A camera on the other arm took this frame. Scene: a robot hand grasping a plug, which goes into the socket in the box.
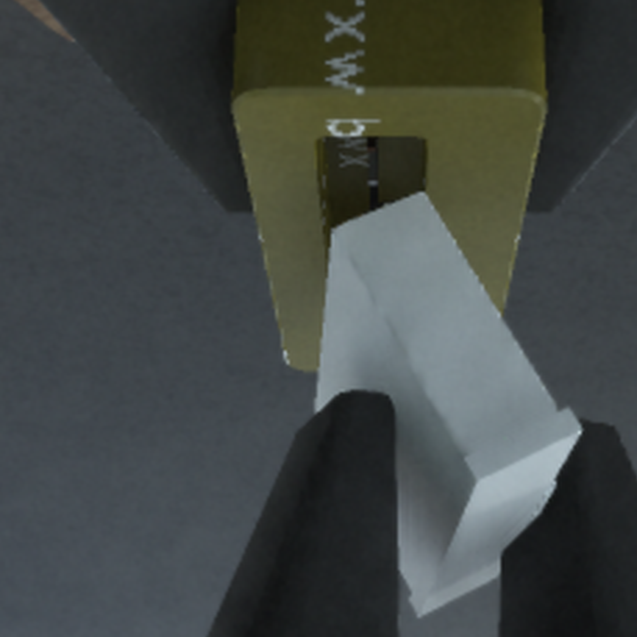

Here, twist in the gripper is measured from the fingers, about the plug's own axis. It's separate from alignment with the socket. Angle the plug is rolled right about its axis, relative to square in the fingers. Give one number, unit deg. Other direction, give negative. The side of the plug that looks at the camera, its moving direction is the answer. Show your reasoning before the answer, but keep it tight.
Across its leading end, its midline runs from x=320, y=332 to x=402, y=296
Square in the fingers, that would run from x=323, y=325 to x=399, y=303
So it's rolled about 17° left
Answer: -17
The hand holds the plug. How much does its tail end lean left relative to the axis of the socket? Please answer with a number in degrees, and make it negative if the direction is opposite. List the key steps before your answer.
Leading end at x=361, y=314
20 mm back along its center line: x=468, y=500
If it were straight, that would be at x=360, y=528
The difference has a component of 107.7 px right
At about 11.51 px/mm, that's 107.7 / 11.51 = 9.4 mm
Its tail end leans asin(9.4 / 20) = 28° that way, so its leading end points left
Answer: -28
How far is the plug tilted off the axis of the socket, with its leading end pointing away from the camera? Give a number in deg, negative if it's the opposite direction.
3
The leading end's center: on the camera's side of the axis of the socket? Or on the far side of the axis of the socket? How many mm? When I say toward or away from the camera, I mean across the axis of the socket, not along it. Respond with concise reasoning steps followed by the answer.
Leading end at x=361, y=314, socket at x=373, y=243
Gap along the axis ≈ 5.2 mm
Pushed straight in, it lands at x=362, y=263
Its miss has a component of 19.8 px away from the camera
Scale that way ≈ 4.44 px/mm
Offset = 19.8 / 4.44 = 4.5 mm
Answer: far side, 4.5 mm
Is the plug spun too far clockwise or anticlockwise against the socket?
clockwise
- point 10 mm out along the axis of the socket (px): x=373, y=347
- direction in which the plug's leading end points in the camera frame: [-0.47, -0.81, 0.36]
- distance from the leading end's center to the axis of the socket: 4.6 mm
